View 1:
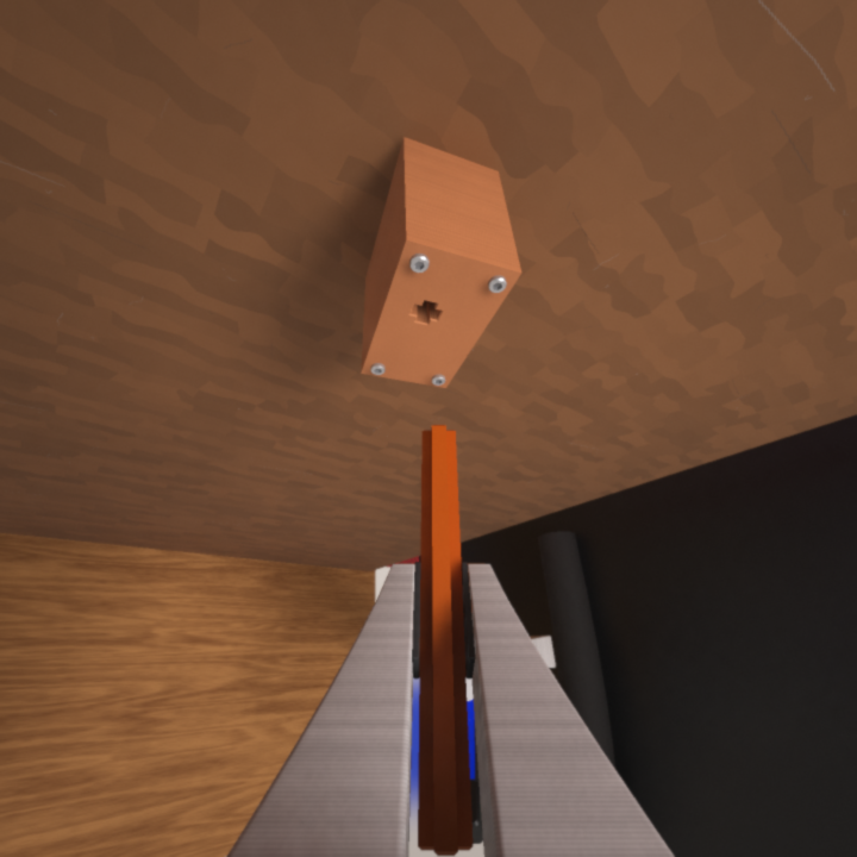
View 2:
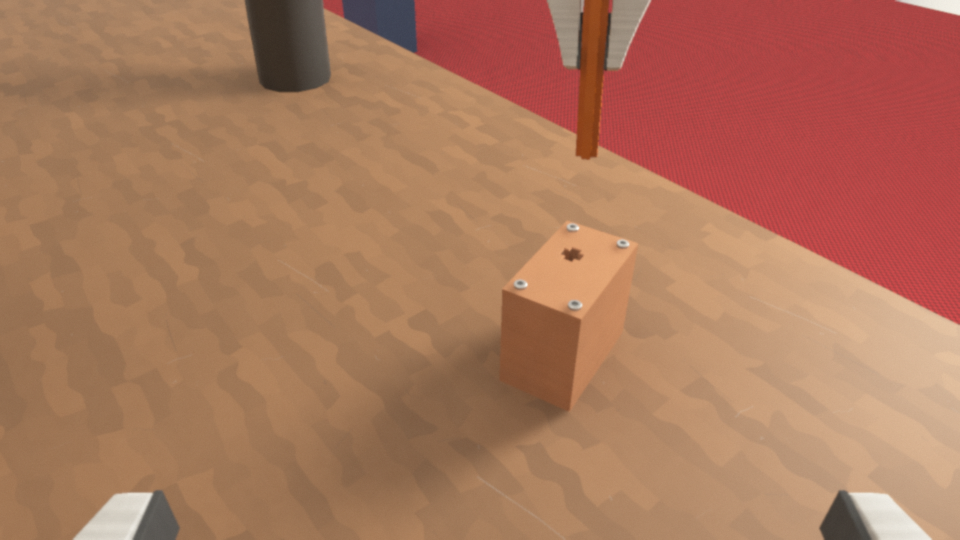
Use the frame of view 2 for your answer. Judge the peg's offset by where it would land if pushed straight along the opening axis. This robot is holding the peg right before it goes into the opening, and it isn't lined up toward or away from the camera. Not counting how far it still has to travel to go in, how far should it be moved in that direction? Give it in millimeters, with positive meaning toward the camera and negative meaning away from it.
+3 mm
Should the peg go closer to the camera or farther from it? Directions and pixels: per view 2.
Closer
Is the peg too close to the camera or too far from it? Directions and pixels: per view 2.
Too far
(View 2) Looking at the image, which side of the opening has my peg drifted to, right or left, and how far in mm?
Right, 2 mm
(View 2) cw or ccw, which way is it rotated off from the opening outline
ccw
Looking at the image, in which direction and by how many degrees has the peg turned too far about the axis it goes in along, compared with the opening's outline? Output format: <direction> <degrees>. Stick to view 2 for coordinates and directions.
counterclockwise 20
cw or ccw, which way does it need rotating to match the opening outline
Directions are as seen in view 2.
cw
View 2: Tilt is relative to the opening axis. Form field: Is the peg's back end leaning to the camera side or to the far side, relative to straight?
The back end leans 3° to the far side.
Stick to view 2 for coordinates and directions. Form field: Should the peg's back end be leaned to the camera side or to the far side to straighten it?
The back end should be leaned 3° to the camera side.
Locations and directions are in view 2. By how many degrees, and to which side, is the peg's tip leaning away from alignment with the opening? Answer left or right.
2 degrees, right
